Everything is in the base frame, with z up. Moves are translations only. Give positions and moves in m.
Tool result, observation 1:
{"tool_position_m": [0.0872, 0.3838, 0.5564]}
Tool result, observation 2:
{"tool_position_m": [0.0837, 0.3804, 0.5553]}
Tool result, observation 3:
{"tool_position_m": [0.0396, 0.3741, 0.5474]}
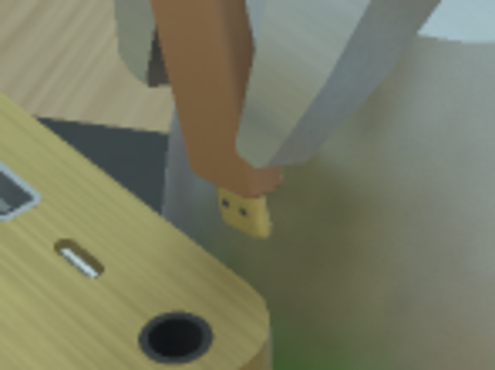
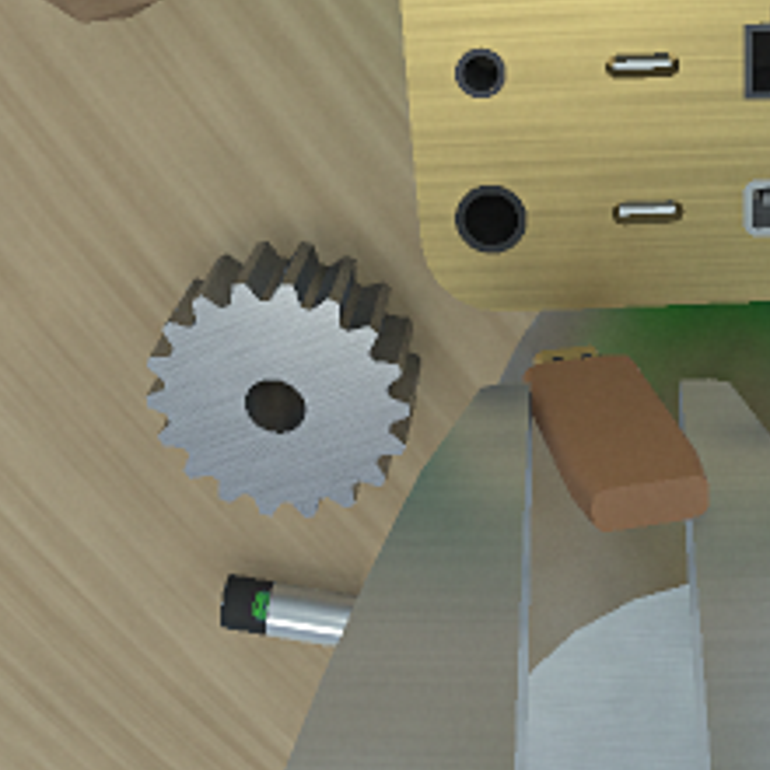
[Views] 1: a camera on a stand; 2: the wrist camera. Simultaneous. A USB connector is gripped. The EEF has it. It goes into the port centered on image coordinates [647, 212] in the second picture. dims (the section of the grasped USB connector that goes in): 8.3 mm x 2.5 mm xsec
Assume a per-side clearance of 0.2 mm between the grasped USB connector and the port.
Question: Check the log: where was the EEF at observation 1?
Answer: [0.0872, 0.3838, 0.5564]
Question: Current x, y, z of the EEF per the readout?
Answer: [0.0396, 0.3741, 0.5474]
